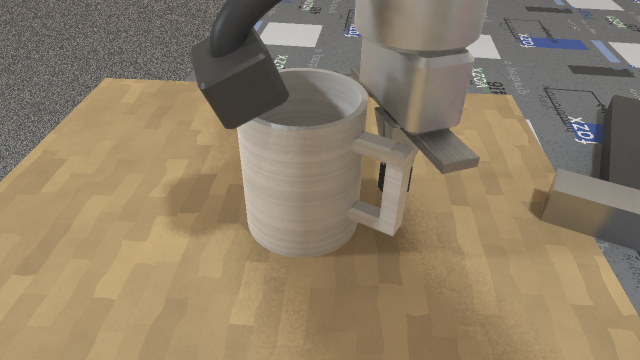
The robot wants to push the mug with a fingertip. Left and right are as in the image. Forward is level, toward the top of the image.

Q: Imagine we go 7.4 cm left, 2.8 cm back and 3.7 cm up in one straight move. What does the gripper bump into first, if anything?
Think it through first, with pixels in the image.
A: Path of the gripper's tip: (393, 189) to (264, 166)
Height above the table: 1.9 cm to 5.7 cm
After 0.6 cm, the body of the gripper hits the mug at (365, 91).
Answer: The mug
